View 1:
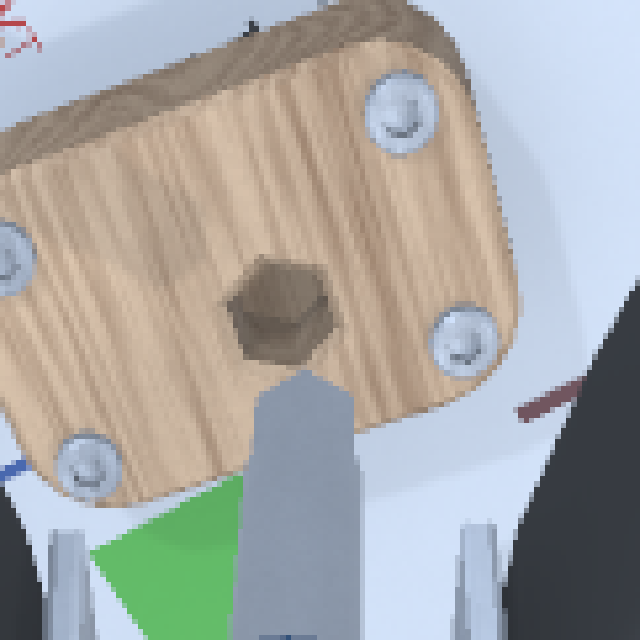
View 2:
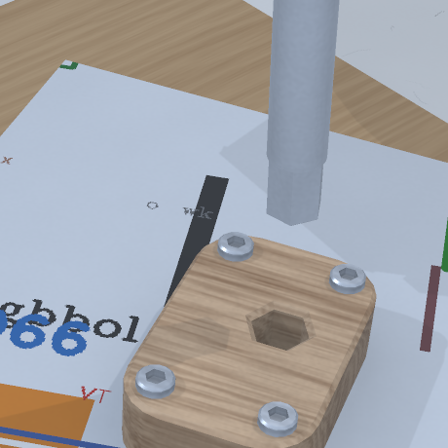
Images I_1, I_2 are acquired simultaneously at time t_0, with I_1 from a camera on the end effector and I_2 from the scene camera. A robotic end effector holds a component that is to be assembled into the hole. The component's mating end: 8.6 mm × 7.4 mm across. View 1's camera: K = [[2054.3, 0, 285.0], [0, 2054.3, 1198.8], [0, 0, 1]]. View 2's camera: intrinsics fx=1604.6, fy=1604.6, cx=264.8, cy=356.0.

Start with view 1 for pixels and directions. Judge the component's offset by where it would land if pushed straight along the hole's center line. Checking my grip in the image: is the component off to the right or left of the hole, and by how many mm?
Right, 2 mm
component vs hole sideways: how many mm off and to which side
2 mm, right
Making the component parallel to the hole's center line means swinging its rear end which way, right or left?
right
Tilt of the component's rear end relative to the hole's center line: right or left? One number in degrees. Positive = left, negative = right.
+2
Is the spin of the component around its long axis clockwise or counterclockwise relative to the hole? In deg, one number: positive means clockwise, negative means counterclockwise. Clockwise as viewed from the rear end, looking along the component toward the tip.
+18
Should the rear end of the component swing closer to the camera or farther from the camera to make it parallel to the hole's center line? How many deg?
2 degrees farther
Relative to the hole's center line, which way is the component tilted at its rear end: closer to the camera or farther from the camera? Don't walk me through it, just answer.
closer
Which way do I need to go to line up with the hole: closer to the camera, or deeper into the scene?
Deeper into the scene.
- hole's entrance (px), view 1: (281, 320)
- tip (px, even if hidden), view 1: (305, 421)
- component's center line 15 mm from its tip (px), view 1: (301, 513)
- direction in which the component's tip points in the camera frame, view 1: [0.03, -0.70, 0.71]
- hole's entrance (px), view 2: (280, 325)
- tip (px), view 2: (293, 210)
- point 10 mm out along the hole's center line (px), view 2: (286, 275)
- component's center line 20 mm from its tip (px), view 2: (300, 94)
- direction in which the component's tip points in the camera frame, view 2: [-0.04, 0.72, 0.69]
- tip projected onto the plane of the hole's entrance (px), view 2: (280, 316)
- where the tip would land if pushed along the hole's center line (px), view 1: (300, 306)
